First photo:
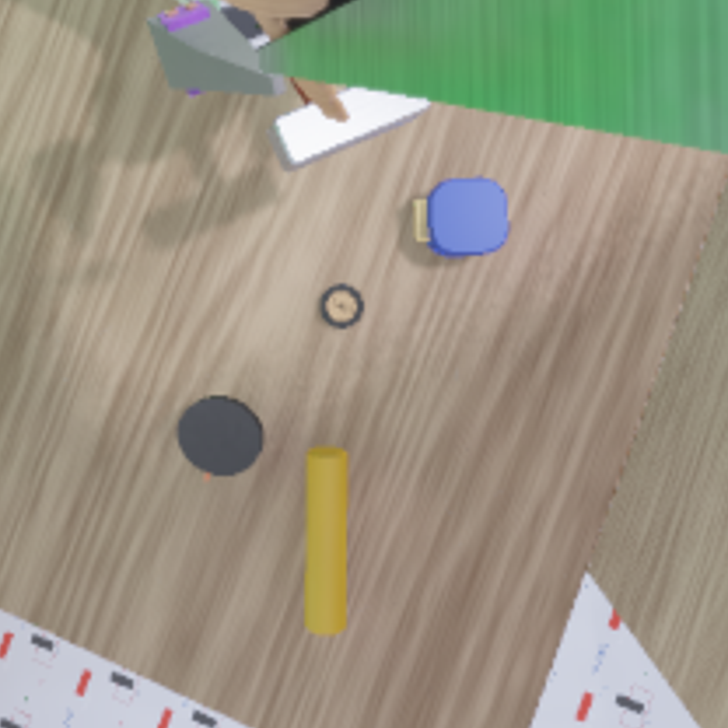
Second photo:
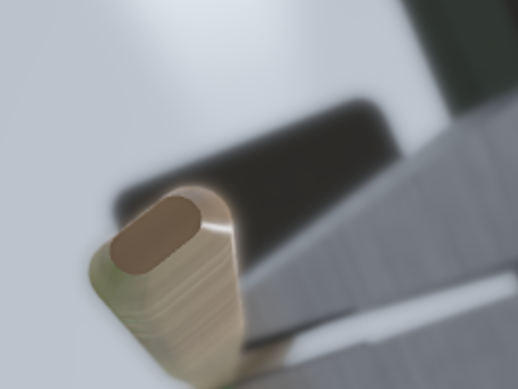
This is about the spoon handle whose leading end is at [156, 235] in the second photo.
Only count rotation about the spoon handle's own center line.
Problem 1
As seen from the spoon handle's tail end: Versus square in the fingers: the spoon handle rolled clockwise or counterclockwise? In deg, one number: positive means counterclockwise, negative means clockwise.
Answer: -19

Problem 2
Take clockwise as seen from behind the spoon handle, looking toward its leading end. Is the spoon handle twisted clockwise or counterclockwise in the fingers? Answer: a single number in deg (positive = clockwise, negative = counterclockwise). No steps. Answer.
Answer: 19

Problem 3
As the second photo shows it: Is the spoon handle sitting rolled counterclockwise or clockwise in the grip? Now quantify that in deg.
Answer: Counterclockwise, 19°

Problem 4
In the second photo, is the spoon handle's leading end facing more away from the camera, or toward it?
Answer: Toward
